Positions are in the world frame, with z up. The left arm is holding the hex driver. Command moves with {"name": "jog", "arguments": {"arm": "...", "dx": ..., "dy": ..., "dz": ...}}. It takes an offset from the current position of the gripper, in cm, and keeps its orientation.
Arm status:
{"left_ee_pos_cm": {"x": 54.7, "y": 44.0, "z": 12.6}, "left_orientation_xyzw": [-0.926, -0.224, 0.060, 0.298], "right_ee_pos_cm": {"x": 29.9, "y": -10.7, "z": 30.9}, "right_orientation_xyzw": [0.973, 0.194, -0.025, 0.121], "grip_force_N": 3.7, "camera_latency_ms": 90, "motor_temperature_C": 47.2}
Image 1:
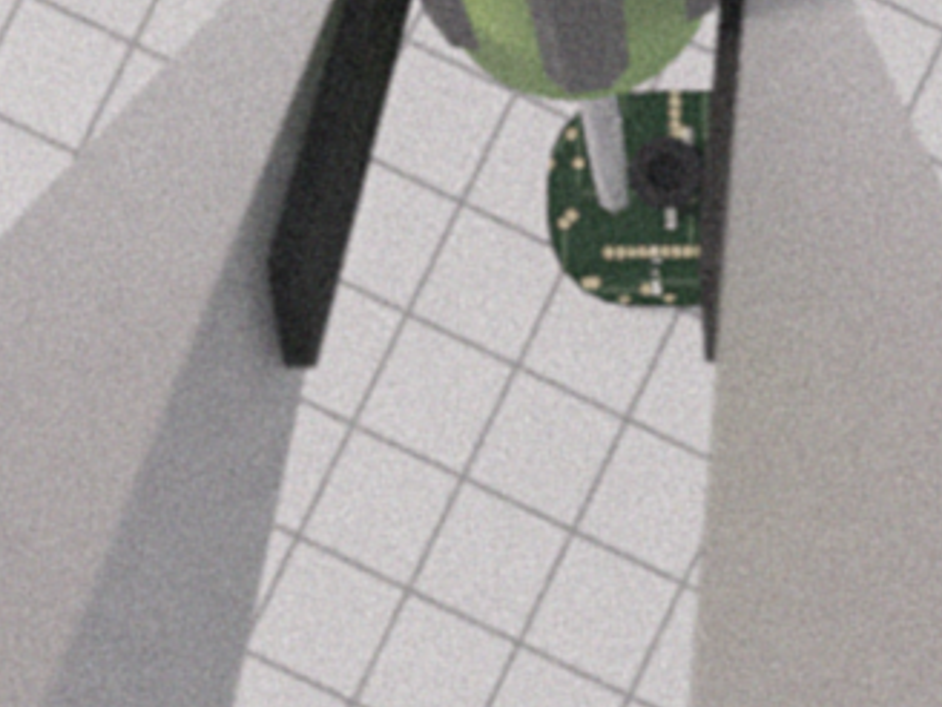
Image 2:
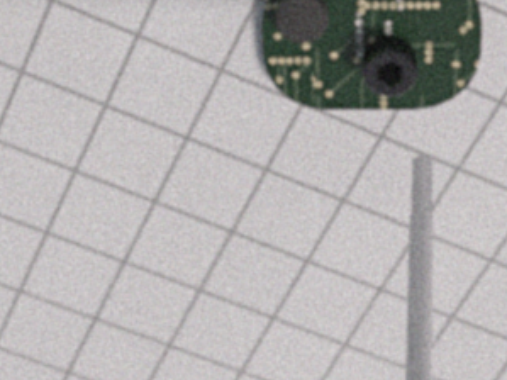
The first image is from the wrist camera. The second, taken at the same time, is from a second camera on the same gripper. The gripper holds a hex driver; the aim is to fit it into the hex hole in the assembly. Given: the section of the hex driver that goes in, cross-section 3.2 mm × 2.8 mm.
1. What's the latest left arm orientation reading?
[-0.926, -0.224, 0.060, 0.298]

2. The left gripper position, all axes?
{"x": 54.7, "y": 44.0, "z": 12.6}

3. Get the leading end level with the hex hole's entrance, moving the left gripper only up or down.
{"name": "jog", "arguments": {"arm": "left", "dx": 0.0, "dy": 0.0, "dz": -2.5}}
